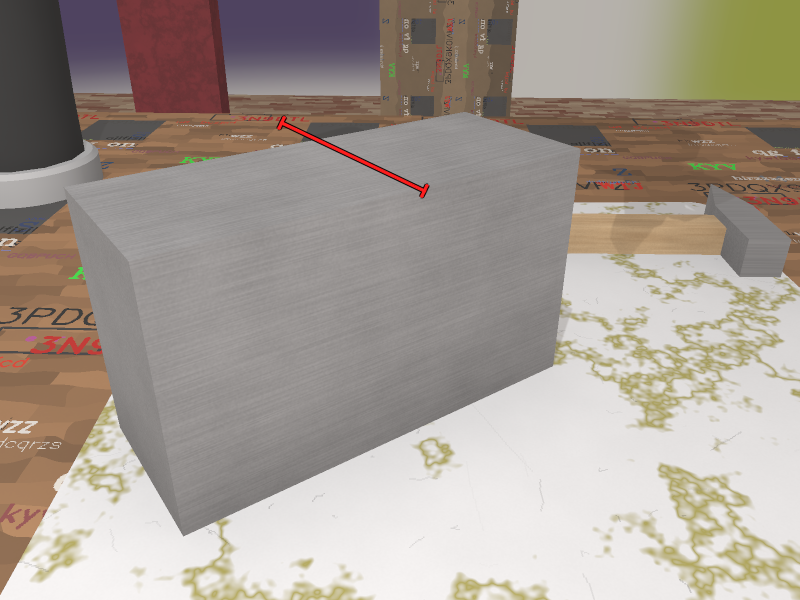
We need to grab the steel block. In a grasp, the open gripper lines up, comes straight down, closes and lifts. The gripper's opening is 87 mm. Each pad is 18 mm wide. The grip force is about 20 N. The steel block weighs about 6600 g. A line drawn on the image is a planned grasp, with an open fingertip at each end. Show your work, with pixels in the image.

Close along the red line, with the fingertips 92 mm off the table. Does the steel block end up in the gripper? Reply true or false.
Open fingertips: [281, 122] and [424, 190]
Way in: clear.
Between the pads: nothing. They close 3 mm short of it.
Answer: false
